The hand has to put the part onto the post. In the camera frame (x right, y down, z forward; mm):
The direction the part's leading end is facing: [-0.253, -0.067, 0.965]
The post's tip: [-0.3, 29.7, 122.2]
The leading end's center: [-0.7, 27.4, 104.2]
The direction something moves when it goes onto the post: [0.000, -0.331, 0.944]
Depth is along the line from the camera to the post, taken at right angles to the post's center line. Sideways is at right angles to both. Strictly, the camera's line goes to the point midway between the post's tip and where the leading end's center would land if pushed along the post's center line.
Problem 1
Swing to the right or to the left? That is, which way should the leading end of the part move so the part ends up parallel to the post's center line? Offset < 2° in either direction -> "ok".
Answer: right
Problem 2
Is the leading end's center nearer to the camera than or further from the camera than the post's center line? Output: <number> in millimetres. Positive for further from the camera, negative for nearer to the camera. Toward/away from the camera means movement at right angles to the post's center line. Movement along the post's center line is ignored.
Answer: -8
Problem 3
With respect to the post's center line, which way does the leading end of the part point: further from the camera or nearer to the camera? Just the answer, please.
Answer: further
